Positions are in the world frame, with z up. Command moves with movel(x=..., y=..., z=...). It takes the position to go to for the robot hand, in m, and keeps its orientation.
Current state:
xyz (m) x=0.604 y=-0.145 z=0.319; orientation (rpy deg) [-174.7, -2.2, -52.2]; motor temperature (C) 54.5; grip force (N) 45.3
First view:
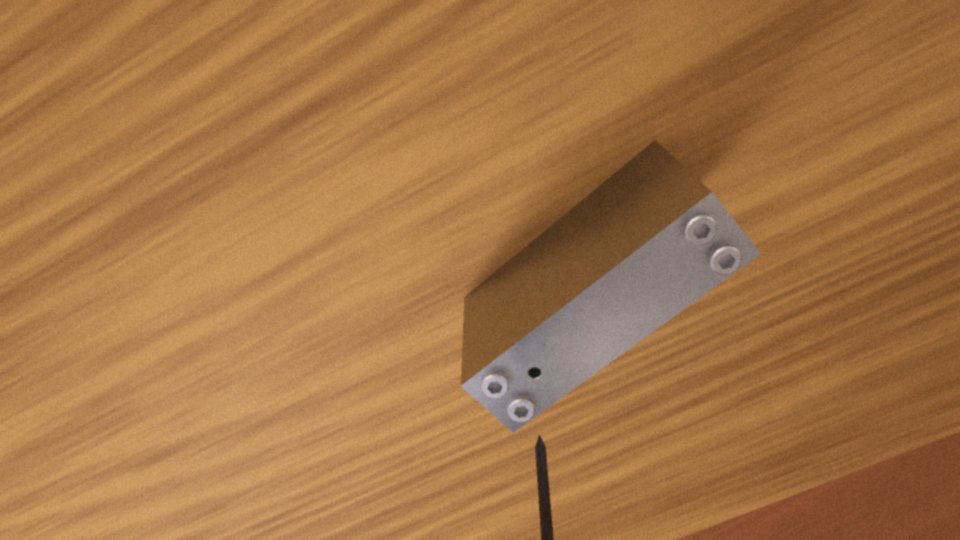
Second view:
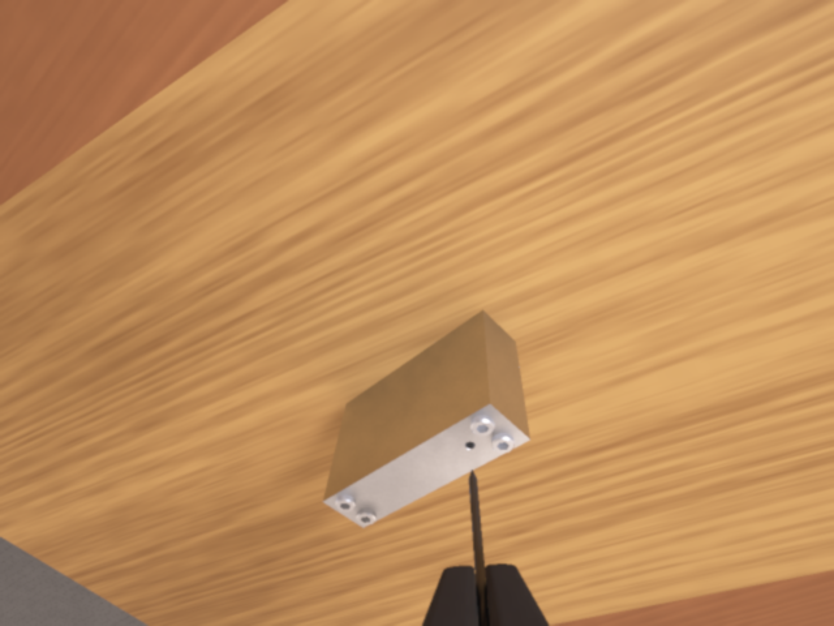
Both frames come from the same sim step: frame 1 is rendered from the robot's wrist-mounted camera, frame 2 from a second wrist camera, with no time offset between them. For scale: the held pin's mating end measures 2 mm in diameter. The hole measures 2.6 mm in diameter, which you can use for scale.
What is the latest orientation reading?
[-174.7, -2.2, -52.2]
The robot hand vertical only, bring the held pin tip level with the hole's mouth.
movel(x=0.604, y=-0.145, z=0.307)
